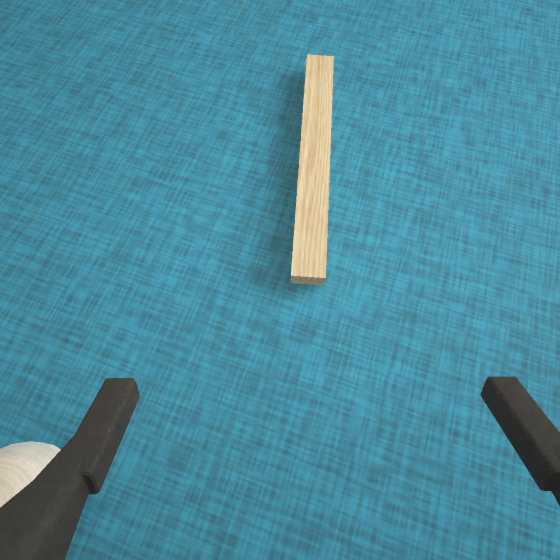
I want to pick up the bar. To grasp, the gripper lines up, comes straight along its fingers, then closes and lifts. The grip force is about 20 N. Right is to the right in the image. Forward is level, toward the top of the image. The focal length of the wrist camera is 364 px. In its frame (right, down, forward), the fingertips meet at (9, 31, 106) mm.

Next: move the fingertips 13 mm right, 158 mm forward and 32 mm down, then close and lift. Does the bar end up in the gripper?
No

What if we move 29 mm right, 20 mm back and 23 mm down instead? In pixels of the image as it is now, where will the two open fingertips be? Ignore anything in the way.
(242, 455) and (542, 453)

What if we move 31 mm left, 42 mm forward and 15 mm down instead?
(82, 271) and (354, 271)
